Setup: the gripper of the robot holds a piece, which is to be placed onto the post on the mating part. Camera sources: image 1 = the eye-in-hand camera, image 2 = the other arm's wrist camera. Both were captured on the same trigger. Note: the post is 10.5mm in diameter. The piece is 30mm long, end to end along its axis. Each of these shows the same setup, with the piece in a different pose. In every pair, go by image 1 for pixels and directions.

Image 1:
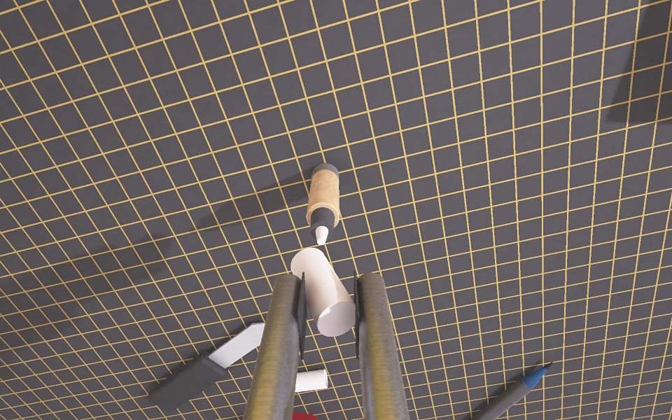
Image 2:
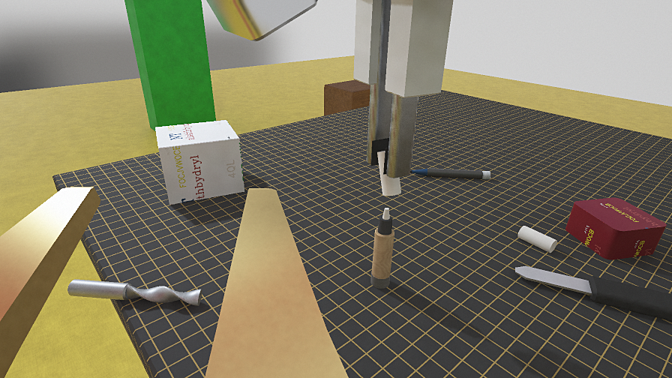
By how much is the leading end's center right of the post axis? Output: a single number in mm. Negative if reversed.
-4
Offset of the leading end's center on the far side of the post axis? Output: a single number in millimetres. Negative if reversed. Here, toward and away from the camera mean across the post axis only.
1
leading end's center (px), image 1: (307, 262)
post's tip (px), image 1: (321, 241)

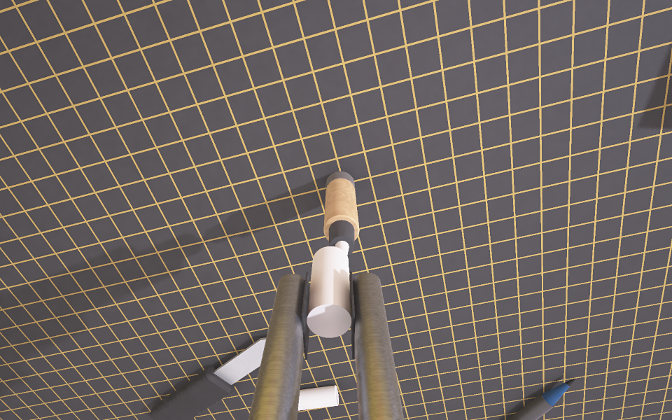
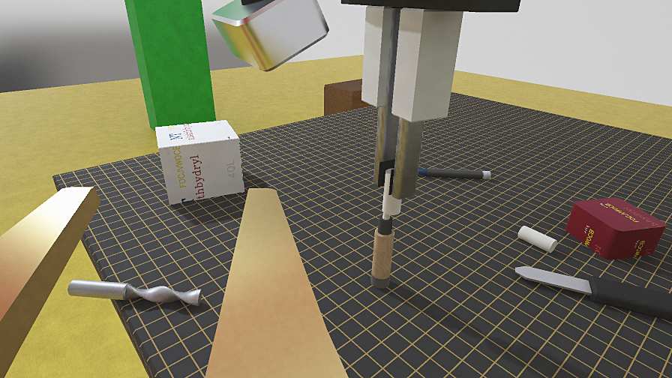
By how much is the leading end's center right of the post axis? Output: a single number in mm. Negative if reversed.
-4
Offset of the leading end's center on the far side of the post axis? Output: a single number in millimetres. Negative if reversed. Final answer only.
1
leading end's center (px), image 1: (330, 260)
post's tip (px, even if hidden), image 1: (342, 258)

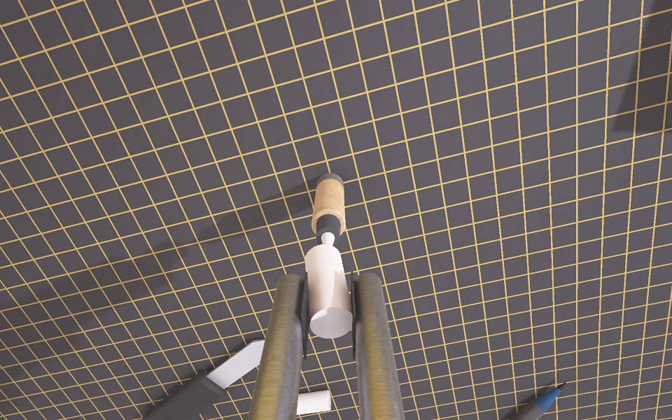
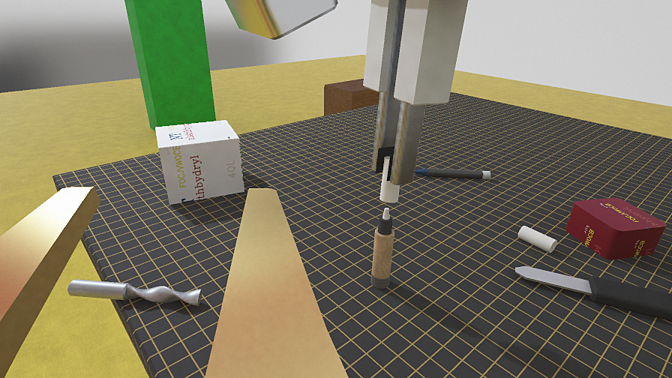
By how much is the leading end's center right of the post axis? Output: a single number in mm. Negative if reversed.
-1
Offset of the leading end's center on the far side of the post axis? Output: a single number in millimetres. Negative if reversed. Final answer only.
0
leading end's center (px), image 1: (322, 258)
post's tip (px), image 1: (327, 247)
